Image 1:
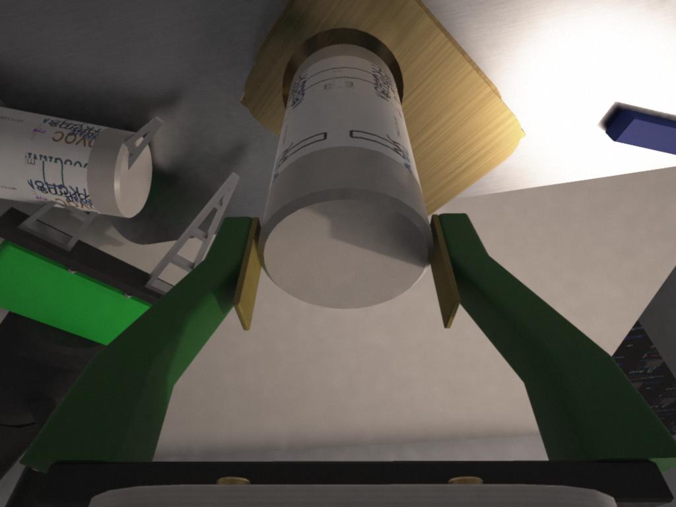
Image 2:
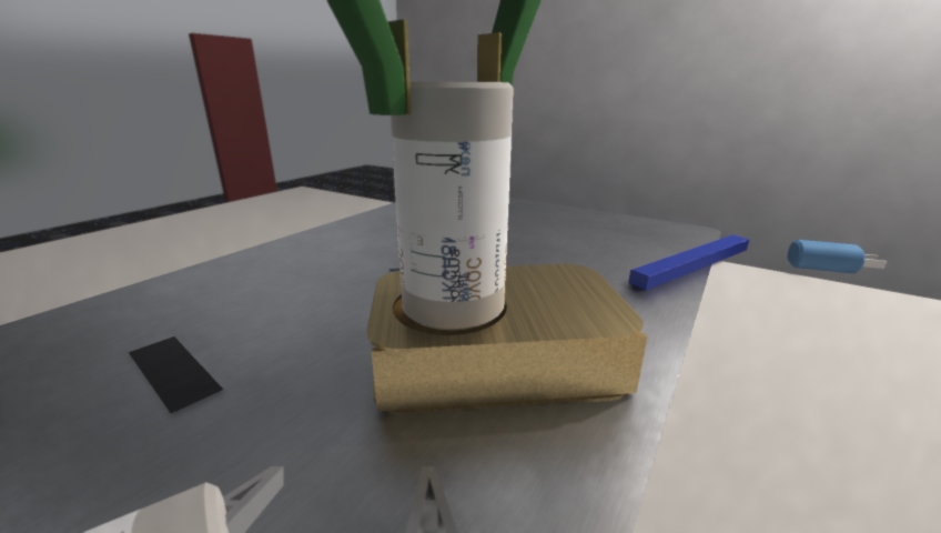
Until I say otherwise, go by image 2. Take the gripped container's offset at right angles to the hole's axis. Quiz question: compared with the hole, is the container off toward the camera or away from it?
Toward it

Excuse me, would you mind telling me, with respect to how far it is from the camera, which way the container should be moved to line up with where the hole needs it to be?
Farther from the camera

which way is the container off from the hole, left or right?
right

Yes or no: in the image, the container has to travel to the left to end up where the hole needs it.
Yes
